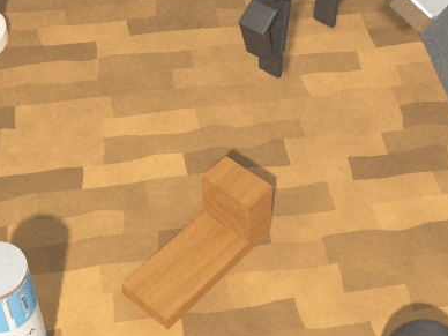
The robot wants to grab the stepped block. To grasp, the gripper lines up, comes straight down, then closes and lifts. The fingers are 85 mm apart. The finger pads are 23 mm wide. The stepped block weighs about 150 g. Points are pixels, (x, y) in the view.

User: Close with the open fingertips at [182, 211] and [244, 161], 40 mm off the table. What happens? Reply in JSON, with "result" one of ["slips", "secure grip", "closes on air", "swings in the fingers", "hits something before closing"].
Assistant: {"result": "secure grip"}
